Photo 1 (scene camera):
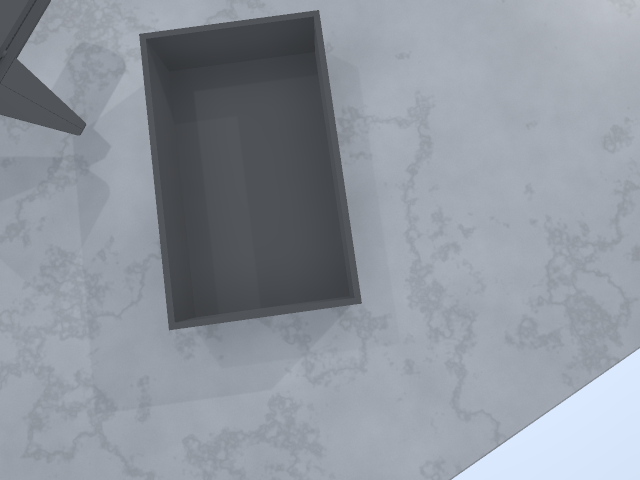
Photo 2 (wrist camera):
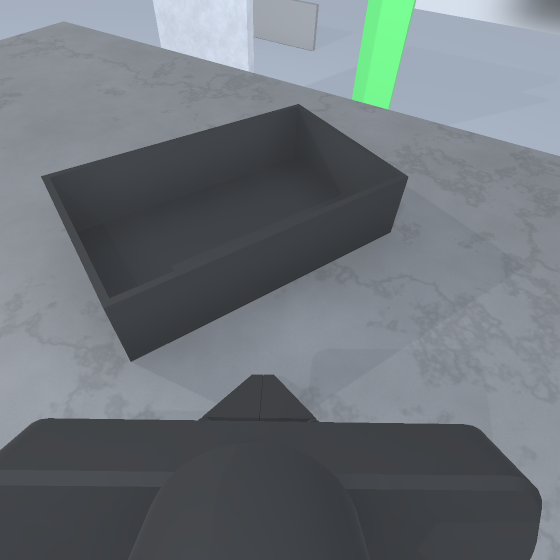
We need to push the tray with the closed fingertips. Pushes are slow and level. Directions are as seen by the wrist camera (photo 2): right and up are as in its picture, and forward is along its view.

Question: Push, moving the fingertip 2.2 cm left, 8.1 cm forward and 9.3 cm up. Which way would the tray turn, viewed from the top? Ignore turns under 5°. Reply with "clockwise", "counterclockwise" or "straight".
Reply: straight

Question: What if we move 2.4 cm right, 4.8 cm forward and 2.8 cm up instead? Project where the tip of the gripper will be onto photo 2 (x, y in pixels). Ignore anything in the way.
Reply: (308, 311)

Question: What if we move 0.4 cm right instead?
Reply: (270, 381)

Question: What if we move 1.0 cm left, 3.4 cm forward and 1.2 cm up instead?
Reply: (247, 342)
